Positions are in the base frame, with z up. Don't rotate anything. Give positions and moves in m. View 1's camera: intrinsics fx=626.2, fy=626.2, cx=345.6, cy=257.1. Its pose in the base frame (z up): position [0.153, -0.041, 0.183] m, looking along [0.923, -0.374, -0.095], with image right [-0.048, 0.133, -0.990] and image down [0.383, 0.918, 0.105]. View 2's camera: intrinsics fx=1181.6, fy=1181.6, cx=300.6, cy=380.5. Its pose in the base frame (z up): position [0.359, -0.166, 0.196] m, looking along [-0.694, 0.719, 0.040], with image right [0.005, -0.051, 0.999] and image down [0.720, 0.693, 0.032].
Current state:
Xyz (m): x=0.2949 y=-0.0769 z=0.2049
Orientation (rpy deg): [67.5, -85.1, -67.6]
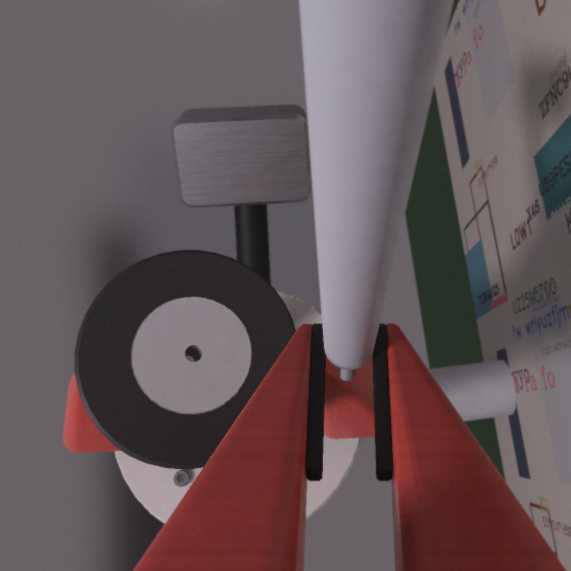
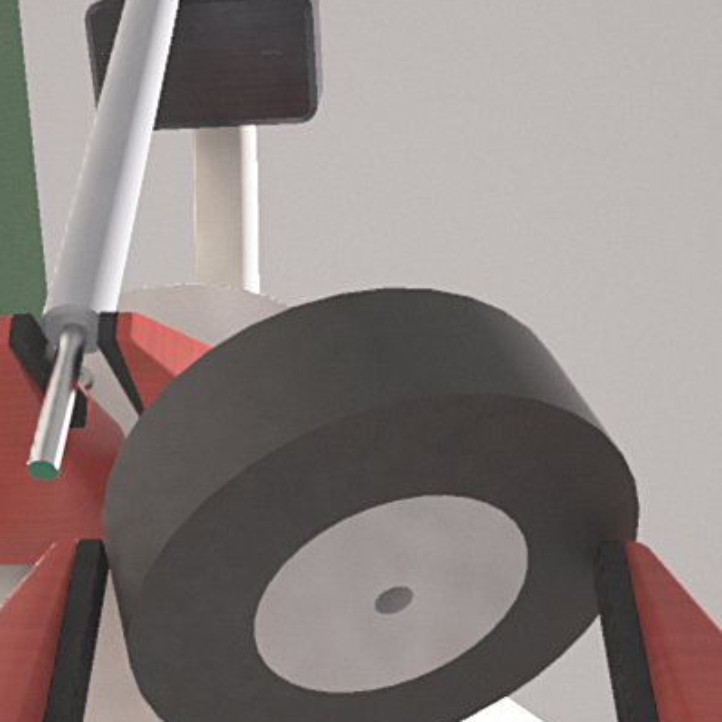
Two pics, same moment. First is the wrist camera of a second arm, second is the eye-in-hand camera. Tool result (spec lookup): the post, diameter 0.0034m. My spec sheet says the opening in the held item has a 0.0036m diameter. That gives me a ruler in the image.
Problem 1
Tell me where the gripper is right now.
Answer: x=0.2949 y=-0.0769 z=0.2049
